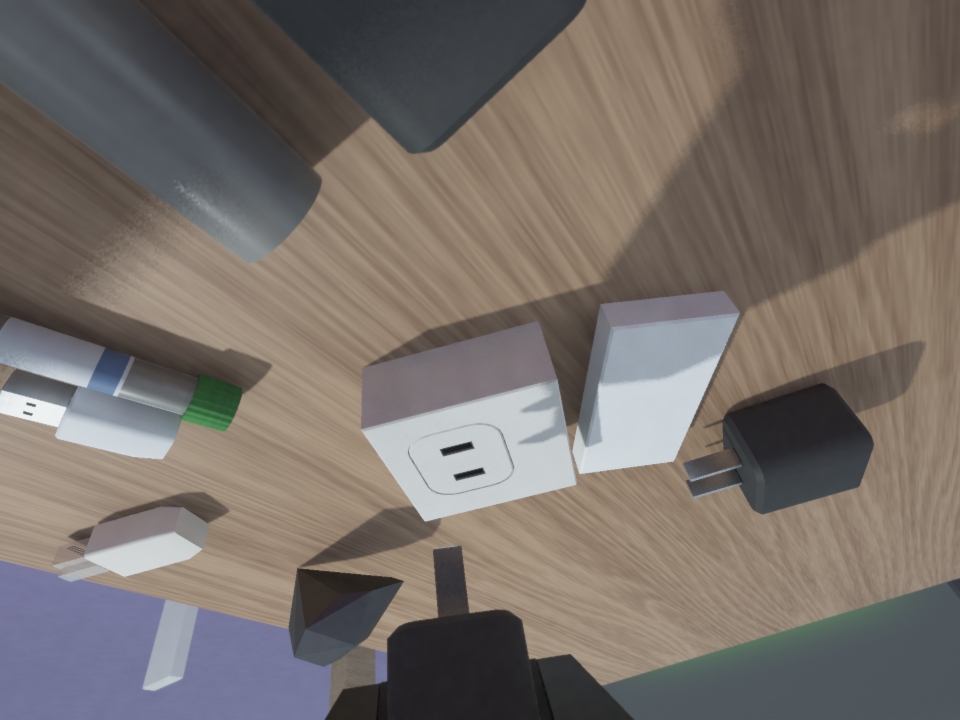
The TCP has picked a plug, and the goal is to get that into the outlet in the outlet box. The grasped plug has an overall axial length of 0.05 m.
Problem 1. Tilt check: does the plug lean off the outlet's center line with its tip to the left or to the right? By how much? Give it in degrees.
0 degrees
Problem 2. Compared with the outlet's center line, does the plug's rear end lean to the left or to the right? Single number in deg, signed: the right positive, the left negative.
0
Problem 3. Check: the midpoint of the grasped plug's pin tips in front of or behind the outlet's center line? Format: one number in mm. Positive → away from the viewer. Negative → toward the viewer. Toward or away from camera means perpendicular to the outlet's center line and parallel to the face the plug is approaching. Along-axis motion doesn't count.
2
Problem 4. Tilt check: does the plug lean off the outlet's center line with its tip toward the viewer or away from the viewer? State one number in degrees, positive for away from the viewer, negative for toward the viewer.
1
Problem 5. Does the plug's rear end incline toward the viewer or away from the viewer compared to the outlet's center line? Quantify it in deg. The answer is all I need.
toward, 1 degree
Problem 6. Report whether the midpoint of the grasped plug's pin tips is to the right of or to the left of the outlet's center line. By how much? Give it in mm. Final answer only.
left, 6 mm
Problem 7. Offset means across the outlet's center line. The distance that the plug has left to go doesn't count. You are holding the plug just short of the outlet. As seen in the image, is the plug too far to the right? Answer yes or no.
No
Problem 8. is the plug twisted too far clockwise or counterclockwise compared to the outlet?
clockwise
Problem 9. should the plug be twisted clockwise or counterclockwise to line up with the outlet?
counterclockwise
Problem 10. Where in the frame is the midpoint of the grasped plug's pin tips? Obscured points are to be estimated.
(448, 559)
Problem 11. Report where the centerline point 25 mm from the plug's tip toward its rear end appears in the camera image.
(460, 684)
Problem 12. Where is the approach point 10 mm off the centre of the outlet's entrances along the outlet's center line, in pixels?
(468, 496)
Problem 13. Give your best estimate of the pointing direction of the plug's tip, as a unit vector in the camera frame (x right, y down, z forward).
[-0.13, -0.71, 0.70]
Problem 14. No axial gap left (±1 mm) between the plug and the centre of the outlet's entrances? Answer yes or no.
no
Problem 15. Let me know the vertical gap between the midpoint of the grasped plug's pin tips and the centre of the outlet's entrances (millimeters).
24 mm
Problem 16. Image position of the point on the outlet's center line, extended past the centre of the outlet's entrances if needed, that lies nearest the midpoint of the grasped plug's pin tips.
(476, 552)
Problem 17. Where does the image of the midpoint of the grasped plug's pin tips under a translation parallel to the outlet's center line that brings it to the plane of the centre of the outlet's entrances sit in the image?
(439, 468)
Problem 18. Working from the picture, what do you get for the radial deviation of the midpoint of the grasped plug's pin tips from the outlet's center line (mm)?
7 mm
